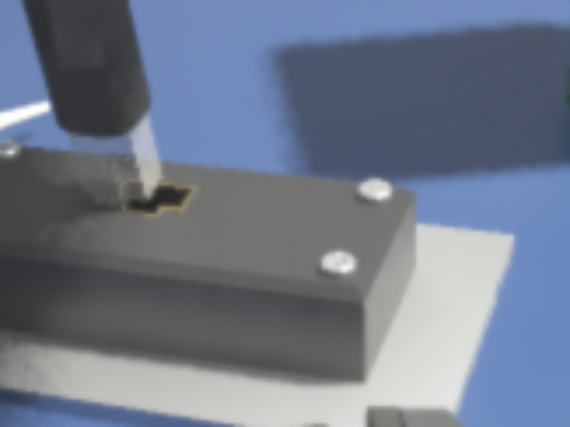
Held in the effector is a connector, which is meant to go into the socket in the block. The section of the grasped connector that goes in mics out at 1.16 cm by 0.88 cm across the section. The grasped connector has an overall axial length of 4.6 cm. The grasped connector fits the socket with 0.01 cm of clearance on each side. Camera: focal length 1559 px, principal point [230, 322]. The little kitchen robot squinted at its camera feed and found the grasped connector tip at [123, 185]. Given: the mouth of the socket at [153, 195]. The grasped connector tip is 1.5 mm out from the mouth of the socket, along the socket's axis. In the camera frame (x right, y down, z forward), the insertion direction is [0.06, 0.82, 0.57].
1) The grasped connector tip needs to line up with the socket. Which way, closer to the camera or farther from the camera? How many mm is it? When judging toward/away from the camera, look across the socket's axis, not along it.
1.7 mm closer

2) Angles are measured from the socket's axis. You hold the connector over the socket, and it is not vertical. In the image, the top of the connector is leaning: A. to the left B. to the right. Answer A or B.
A

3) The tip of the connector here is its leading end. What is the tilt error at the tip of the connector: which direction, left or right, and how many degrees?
Right, 6°

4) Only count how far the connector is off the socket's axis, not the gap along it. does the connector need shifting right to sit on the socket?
yes

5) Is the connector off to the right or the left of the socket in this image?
The left

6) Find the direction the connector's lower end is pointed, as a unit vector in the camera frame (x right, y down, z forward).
[0.15, 0.71, 0.69]

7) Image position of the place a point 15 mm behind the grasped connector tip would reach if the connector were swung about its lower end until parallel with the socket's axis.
[113, 104]
